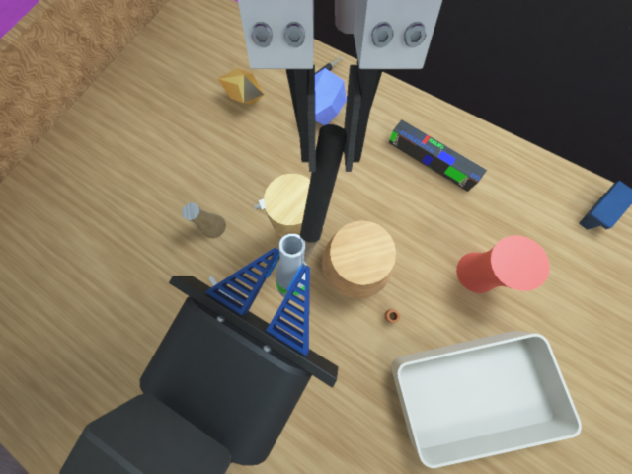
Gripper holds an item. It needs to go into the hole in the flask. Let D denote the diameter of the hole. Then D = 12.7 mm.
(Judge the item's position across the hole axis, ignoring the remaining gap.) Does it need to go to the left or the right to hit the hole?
left
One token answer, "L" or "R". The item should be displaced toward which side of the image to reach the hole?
L
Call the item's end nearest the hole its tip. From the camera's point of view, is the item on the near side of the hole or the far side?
The near side.
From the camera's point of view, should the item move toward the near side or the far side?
Toward the far side.
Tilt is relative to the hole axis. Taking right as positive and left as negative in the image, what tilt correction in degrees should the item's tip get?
5°
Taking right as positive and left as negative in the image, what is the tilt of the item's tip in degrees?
-5°
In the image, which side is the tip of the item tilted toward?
Left
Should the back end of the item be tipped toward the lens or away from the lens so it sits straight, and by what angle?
Toward the lens, 16°
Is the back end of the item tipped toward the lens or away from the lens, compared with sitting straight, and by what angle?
Away from the lens, 16°
